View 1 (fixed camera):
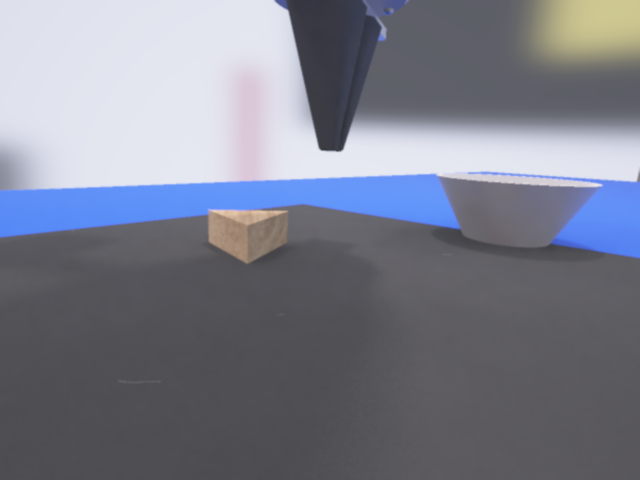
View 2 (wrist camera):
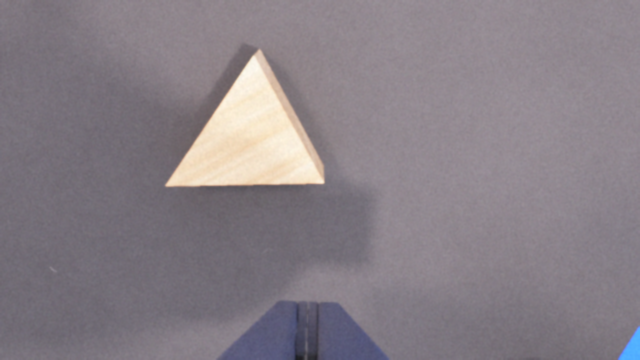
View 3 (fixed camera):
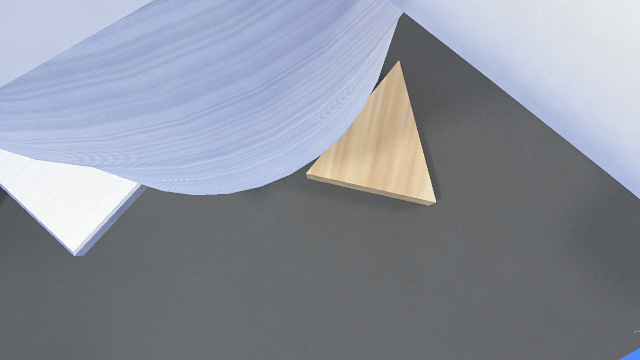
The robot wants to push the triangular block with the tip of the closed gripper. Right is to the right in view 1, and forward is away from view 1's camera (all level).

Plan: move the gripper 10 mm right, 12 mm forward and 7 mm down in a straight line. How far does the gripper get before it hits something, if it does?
All the way
